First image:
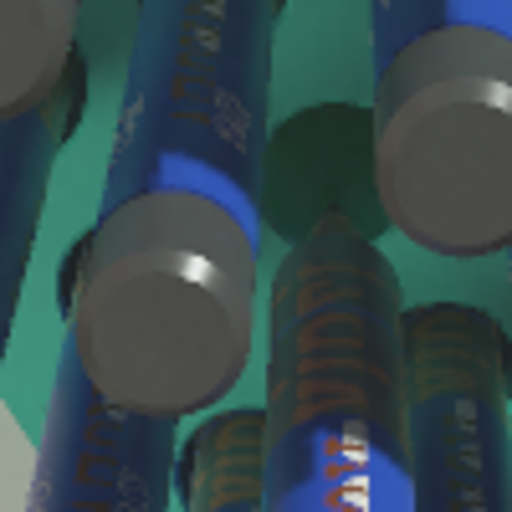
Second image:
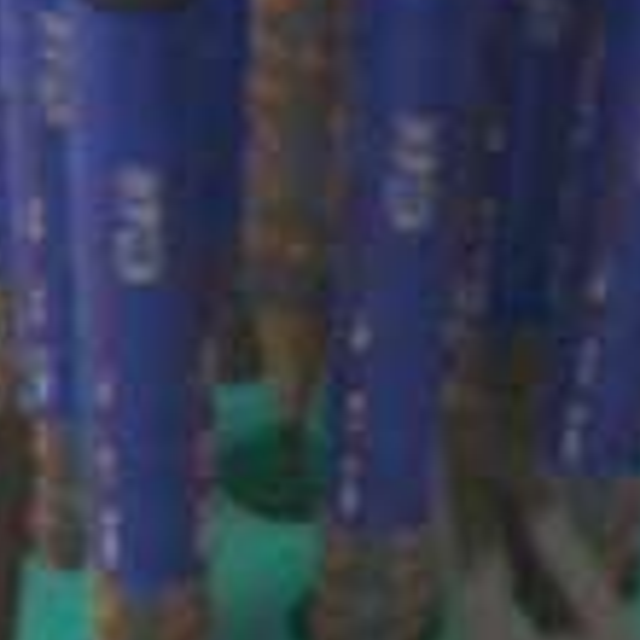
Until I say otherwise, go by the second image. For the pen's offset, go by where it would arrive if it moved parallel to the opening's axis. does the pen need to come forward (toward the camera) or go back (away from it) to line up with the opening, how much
back, 1.2 mm
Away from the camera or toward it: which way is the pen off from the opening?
toward
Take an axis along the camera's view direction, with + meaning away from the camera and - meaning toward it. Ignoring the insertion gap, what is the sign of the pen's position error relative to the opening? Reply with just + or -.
-
